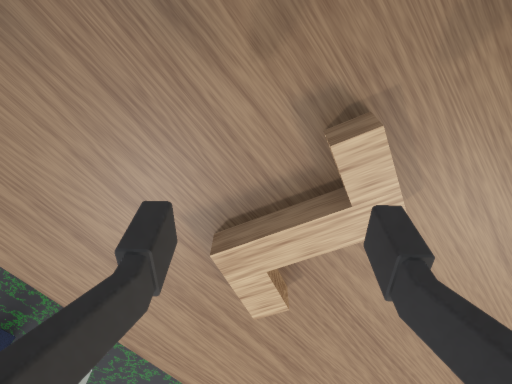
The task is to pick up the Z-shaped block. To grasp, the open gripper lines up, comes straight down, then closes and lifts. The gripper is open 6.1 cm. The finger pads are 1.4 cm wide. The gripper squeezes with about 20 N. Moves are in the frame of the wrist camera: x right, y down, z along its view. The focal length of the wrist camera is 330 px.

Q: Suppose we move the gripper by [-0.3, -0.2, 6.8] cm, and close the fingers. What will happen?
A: A finger hits the Z-shaped block on the way in.

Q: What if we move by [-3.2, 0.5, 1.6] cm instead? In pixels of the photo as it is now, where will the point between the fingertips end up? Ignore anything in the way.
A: [181, 233]

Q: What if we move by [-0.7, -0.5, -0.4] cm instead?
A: [249, 208]

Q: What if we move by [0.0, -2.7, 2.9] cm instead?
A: [267, 151]

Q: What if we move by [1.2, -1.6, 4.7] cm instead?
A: [291, 180]
